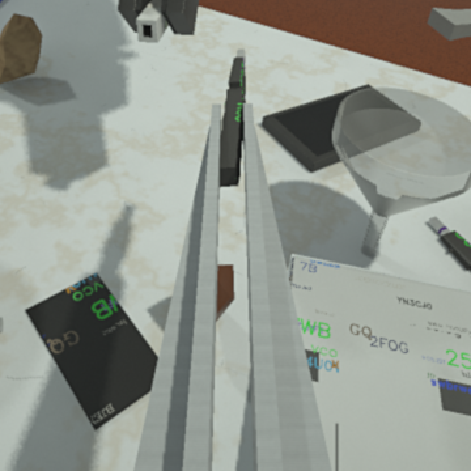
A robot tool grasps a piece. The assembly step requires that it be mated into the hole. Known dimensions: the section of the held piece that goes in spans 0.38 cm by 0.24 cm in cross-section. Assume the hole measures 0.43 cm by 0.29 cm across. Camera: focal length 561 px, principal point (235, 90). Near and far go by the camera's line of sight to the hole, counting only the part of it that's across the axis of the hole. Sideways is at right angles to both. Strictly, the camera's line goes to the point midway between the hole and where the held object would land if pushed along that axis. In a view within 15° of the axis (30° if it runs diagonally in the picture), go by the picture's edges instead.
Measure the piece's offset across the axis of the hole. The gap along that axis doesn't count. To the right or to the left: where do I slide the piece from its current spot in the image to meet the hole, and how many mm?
To the left, 31.5 mm
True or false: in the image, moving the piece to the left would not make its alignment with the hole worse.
True
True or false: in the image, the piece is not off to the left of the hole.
True
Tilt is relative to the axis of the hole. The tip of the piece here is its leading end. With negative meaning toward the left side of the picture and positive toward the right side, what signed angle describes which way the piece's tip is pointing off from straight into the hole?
-4°
